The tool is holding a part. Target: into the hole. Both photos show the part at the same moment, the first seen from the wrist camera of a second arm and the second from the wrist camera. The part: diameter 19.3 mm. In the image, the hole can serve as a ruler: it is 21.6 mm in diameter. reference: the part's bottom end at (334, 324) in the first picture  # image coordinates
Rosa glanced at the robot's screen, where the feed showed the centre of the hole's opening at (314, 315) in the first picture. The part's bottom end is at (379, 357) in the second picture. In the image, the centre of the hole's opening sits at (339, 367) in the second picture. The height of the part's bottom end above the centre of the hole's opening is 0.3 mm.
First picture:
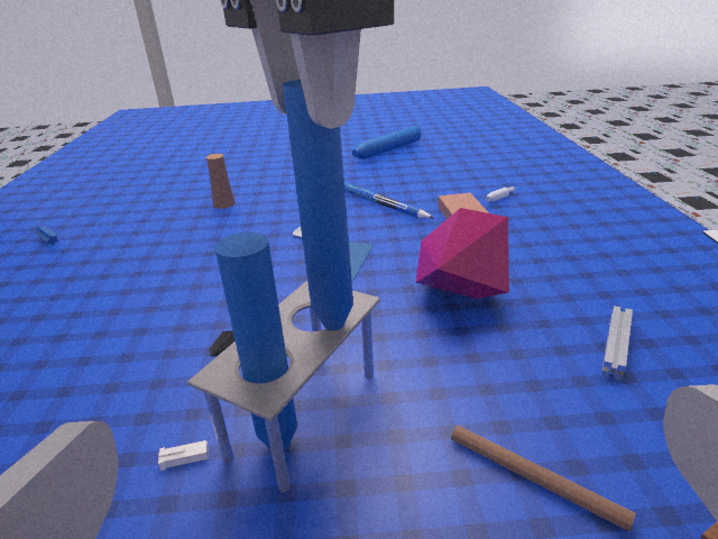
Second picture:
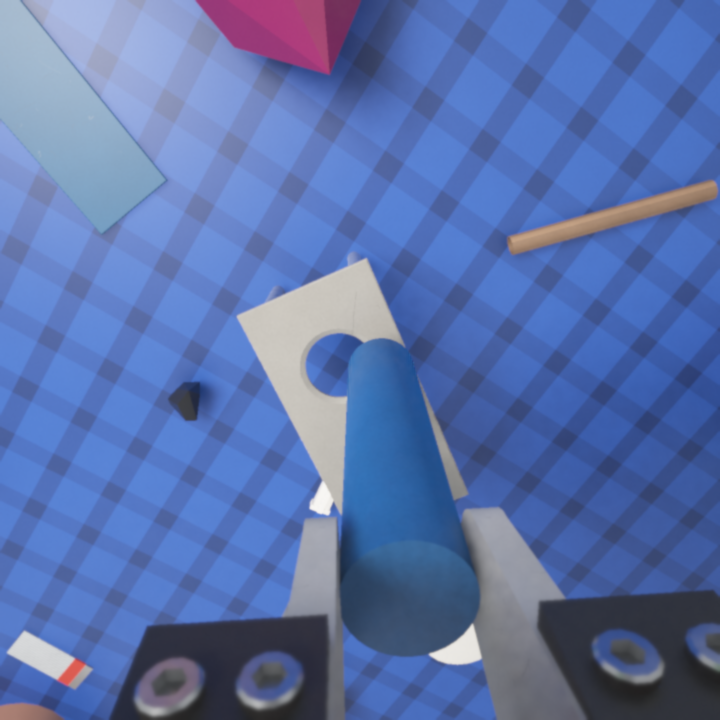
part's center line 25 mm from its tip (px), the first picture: (329, 278)

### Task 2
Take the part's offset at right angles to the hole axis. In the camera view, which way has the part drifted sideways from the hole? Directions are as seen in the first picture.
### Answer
To the right
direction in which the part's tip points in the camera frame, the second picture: [-0.01, -0.31, 0.95]
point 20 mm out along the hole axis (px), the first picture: (309, 280)

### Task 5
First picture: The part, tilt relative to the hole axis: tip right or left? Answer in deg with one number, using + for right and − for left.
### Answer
0

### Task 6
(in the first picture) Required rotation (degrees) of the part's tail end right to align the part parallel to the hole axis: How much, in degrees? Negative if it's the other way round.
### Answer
0
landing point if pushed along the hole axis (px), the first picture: (334, 325)

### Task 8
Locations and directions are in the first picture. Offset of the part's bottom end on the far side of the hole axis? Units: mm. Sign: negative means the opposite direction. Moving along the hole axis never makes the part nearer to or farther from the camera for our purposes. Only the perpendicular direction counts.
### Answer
-9.2

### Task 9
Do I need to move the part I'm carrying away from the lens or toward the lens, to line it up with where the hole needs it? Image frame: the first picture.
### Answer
I need to move it away from the lens.
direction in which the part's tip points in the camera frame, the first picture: [0.06, 0.87, 0.49]
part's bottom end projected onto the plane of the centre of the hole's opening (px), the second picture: (379, 357)

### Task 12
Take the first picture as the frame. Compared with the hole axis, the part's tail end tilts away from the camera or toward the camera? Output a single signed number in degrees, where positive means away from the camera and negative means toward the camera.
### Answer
1

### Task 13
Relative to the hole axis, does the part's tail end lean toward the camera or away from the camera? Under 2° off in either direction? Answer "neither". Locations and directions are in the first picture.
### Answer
neither
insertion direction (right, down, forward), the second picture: [-0.03, -0.32, 0.95]
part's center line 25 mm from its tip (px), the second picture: (383, 386)
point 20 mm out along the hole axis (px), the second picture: (339, 390)
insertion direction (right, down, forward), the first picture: [0.05, 0.86, 0.51]

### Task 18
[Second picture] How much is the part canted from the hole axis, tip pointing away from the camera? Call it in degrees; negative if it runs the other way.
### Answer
0
